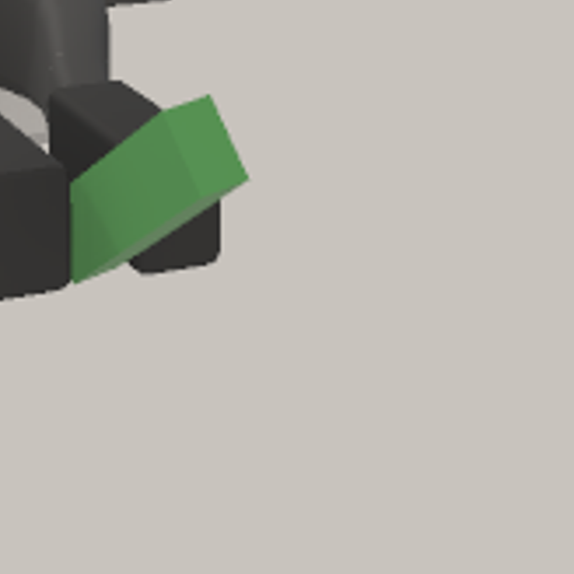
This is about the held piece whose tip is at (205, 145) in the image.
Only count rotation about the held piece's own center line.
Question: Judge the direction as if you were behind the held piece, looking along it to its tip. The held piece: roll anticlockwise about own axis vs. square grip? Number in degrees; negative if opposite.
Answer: -12
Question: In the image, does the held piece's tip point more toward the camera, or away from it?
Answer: Toward
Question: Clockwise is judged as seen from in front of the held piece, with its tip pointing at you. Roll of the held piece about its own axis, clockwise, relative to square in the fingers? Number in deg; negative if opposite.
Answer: -12
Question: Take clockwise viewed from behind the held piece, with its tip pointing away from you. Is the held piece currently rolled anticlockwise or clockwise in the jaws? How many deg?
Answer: Clockwise, 12 degrees
